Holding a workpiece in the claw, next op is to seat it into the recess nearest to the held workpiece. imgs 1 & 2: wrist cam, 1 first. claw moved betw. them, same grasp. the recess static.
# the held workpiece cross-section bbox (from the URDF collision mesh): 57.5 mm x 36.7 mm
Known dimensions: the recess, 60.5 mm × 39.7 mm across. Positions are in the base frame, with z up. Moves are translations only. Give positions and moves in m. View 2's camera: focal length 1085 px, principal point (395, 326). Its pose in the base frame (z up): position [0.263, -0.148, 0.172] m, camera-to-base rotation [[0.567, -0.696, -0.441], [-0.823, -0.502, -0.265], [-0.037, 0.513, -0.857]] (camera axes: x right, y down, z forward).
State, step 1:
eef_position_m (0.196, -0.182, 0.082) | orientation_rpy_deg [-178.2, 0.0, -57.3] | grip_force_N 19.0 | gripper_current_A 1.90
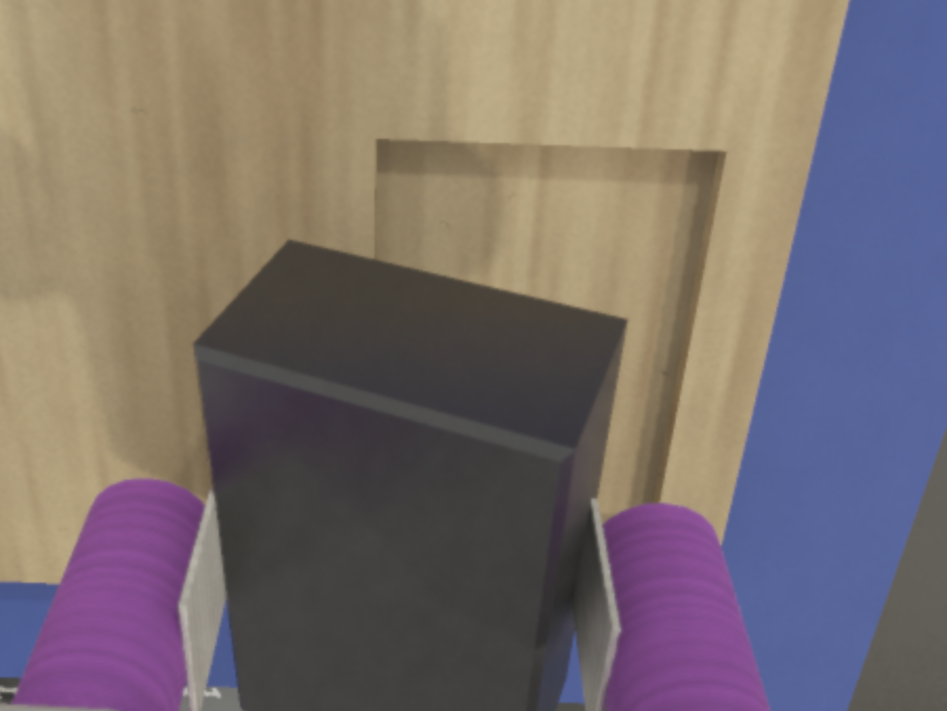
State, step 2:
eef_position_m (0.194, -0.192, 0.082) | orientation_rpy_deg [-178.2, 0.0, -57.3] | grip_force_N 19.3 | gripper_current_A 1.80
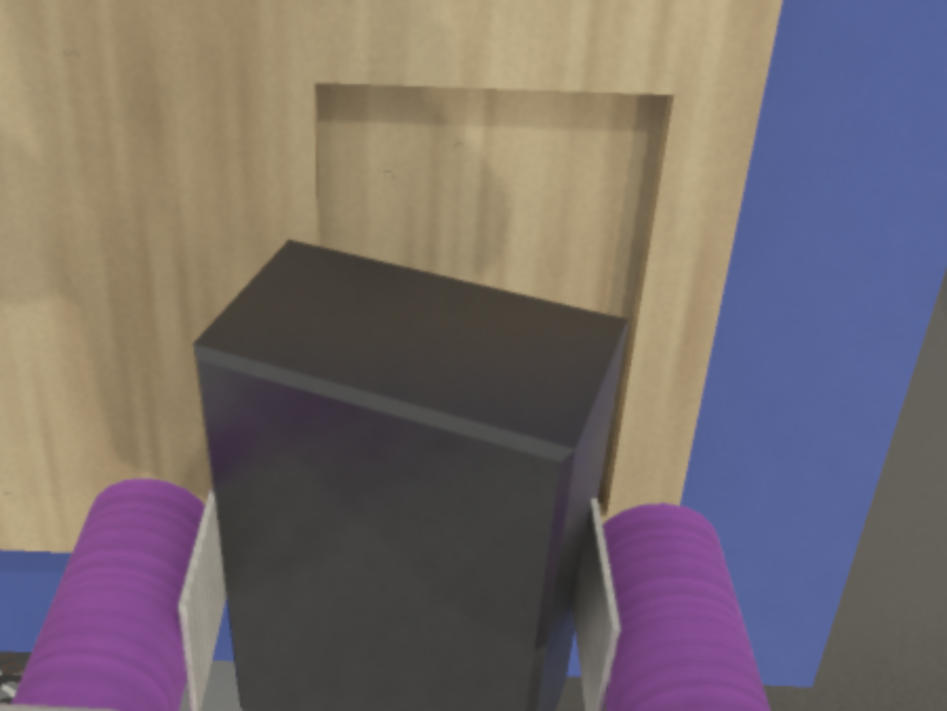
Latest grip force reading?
19.3 N
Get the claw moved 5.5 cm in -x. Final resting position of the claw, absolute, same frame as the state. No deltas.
(0.139, -0.192, 0.082)
